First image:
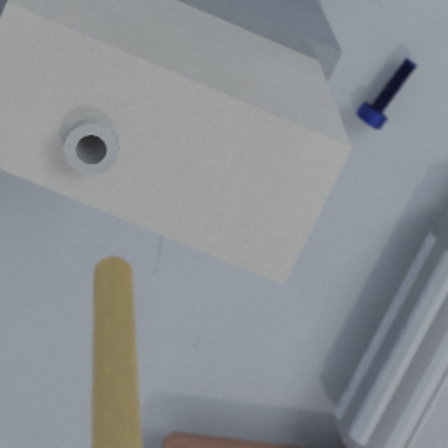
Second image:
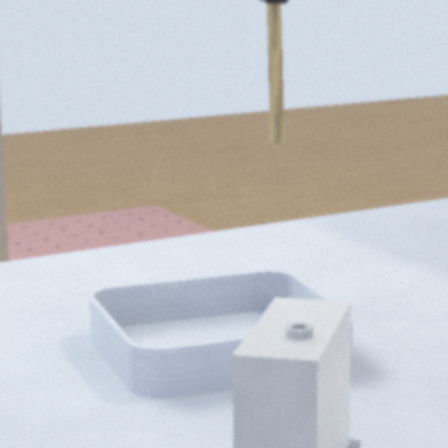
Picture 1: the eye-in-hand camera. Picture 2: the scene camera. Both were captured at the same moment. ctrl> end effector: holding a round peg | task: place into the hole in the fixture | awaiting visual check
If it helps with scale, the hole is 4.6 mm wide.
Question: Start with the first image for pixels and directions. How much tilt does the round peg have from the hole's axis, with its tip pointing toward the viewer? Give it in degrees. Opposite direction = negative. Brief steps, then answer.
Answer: Tip at [113, 274]
30 mm back along its center line: [116, 422]
If it were straight, that would be at [94, 427]
The difference has a component of 7.5 px toward the viewer
At about 10.69 px/mm, that's 7.5 / 10.69 = 0.7 mm
Its back end leans asin(0.7 / 30) = 1° that way, so its tip points away from the viewer
So: -1

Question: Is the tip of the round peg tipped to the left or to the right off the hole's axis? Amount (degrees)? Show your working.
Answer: Tip at [113, 274]
30 mm back along its center line: [116, 422]
If it were straight, that would be at [94, 427]
The difference has a component of 20.3 px to the right
At about 11.88 px/mm, that's 20.3 / 11.88 = 1.7 mm
Its back end leans asin(1.7 / 30) = 3° that way, so its tip points to the left
So: 3 degrees left

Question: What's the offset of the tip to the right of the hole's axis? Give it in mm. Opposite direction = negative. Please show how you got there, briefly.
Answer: Tip at [113, 274], hole at [91, 149]
Gap along the axis ≈ 54.0 mm
Pushed straight in, it lands at [131, 116]
Its miss has a component of 34.7 px to the right
Scale that way ≈ 6.79 px/mm
Offset = 34.7 / 6.79 = 5.1 mm
So: 5.1

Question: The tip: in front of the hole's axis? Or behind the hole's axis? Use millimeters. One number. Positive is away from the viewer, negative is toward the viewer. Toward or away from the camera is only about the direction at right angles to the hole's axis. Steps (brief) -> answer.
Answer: The first image: tip at [113, 274], hole at [91, 149]
The second image: tip at [277, 142], hole at [299, 326]
Let g be the gap along the axis, d the offset away from the first image's camera, and s the offset to the right in the first image
s ≈ 5.1 mm
In the first image it looks 12.5 mm out along the axis: 0.34 g + 0.94 d - 0.04 s = 12.5
In the second image it looks 52.7 mm out along the axis: 0.95 g + 0.02 d + 0.32 s = 52.7
Solving: g = 53.9 mm, d = -6.0 mm
So: -6.0
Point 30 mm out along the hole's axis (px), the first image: [75, 230]
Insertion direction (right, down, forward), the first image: [0.00, -0.22, 0.98]
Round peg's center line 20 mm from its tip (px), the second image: [275, 72]
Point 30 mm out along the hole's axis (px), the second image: [299, 227]
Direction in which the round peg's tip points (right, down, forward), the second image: [0.00, 0.97, 0.22]
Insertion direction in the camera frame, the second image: [-0.03, 0.96, 0.27]
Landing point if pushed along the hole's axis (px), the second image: [277, 321]

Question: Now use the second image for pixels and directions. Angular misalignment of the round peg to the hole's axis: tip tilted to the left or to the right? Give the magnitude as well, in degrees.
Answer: 1 degree right
